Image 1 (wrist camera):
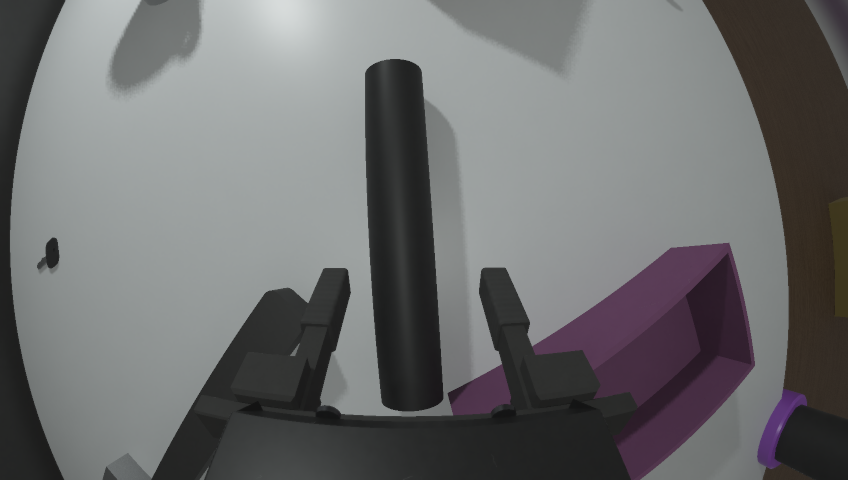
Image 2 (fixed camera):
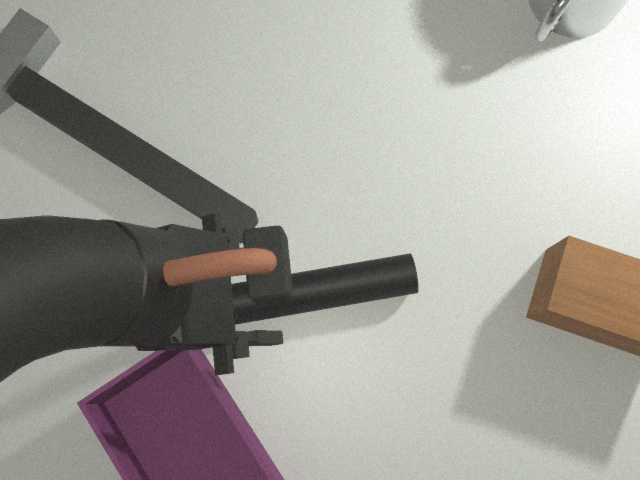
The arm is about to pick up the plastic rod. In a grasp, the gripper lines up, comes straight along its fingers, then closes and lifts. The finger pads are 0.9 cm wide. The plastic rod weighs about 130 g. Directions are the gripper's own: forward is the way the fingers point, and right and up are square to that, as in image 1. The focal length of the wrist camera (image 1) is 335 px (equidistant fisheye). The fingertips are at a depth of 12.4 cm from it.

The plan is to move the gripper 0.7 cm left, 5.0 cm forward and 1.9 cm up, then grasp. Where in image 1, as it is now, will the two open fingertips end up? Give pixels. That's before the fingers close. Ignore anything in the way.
[351, 192] and [451, 191]

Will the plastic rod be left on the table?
No

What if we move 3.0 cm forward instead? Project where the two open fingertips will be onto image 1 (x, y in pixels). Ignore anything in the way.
[360, 245] and [468, 245]

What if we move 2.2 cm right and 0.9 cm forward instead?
[407, 269] and [526, 268]
